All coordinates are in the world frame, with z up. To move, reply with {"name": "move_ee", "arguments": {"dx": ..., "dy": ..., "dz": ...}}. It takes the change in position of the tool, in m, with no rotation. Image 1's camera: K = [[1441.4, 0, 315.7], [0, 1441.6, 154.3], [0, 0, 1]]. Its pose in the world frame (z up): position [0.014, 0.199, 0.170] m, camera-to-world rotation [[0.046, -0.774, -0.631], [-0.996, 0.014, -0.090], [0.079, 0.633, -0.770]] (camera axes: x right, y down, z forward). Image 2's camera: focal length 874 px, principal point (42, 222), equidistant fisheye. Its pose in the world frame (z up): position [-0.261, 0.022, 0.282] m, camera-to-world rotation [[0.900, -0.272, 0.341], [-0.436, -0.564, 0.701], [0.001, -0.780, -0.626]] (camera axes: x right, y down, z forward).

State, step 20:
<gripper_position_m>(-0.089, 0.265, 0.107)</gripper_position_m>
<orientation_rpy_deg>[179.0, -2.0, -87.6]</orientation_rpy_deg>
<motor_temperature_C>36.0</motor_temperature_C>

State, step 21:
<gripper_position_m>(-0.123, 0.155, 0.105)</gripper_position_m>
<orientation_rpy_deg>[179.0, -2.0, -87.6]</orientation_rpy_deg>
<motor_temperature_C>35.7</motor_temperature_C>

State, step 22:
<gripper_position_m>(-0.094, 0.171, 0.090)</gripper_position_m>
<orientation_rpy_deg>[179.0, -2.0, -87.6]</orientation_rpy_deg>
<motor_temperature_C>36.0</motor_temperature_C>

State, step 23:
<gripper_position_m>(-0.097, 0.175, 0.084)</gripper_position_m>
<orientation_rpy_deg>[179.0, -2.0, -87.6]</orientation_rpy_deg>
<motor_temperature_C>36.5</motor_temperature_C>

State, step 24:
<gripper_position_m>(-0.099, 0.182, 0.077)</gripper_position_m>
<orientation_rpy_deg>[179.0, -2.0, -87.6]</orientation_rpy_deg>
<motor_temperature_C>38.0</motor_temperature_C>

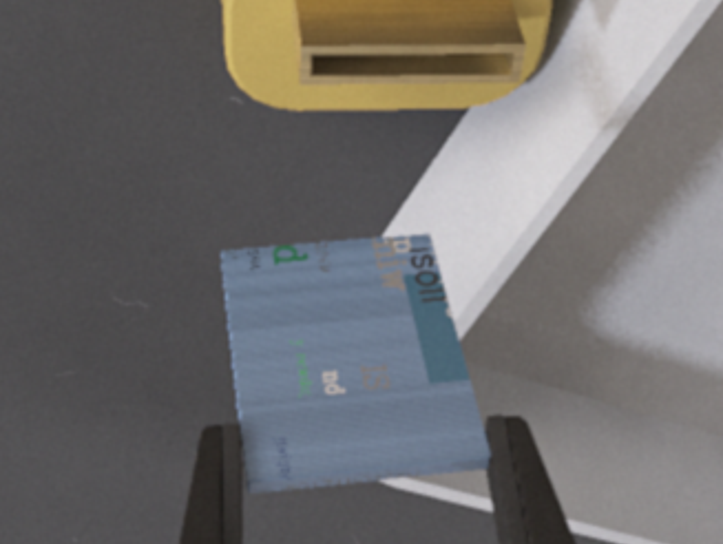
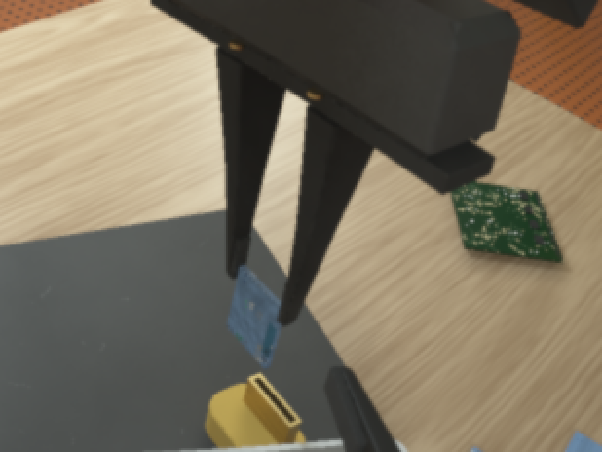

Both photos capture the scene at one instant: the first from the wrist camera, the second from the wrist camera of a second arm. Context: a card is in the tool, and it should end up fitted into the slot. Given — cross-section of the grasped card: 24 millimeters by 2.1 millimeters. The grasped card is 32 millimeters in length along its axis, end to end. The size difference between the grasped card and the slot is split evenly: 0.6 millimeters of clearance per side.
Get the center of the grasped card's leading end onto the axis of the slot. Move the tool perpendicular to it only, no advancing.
{"name": "move_ee", "arguments": {"dx": 0.009, "dy": -0.012, "dz": 0.000}}
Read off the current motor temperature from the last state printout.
38.0 C
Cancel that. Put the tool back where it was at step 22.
{"name": "move_ee", "arguments": {"dx": 0.005, "dy": -0.011, "dz": 0.013}}
